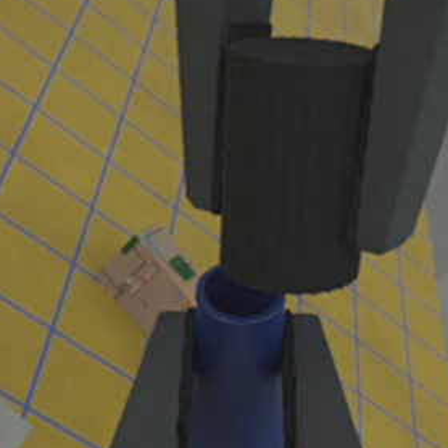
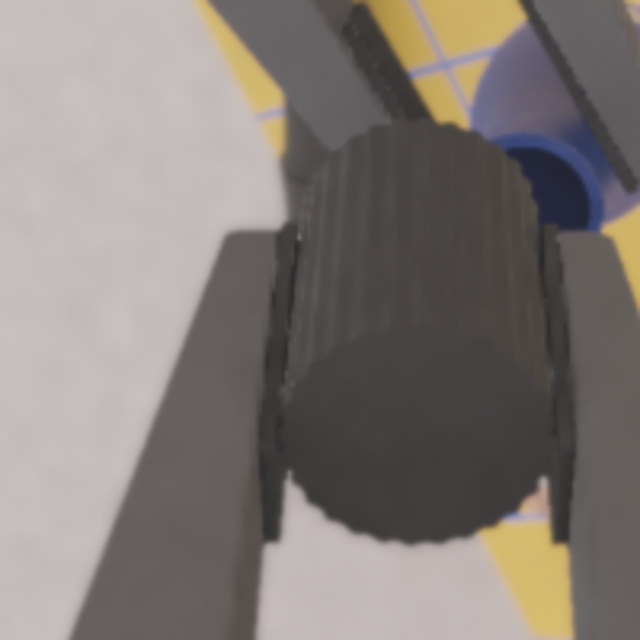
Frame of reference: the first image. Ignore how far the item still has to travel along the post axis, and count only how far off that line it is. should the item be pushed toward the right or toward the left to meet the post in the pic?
toward the left

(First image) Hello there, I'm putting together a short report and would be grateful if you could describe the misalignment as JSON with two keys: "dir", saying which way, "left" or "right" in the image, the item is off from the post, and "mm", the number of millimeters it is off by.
{"dir": "right", "mm": 6.8}

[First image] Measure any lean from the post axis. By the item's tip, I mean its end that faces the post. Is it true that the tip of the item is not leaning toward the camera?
No

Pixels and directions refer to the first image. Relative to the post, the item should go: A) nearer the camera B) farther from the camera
B
